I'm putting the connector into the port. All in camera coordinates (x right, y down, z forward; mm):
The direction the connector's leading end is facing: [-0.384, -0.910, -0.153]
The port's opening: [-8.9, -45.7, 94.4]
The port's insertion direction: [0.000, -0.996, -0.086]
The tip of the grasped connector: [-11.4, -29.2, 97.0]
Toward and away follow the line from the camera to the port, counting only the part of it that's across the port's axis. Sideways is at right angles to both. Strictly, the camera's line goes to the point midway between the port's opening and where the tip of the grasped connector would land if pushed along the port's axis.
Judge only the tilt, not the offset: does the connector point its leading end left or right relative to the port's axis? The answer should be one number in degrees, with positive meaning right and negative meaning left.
-23
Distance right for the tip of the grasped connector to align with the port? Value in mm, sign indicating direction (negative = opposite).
2.4
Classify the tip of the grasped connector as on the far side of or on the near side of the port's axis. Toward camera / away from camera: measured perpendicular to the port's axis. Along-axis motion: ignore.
far side
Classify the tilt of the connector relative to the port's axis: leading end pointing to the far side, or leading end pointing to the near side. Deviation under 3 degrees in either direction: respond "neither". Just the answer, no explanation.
neither
